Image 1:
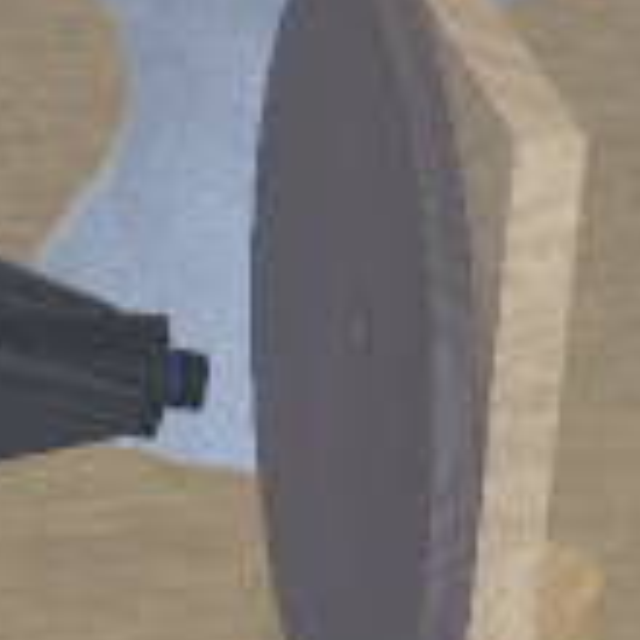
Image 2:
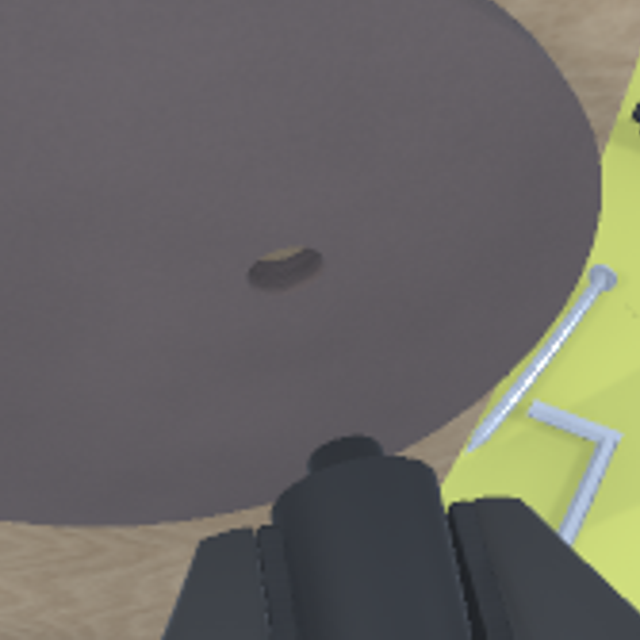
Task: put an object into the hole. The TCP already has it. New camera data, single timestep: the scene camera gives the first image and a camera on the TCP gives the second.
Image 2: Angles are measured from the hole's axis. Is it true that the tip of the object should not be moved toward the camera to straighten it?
No
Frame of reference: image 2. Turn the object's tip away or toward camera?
toward
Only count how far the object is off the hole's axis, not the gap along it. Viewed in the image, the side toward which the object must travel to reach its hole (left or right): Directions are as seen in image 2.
Left
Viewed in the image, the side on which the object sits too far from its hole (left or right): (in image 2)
Right
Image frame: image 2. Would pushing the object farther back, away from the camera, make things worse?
Yes
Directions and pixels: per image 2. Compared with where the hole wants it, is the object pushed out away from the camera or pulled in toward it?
Pushed out
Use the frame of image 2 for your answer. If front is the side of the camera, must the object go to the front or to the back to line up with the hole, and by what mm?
To the front, 6.0 mm.
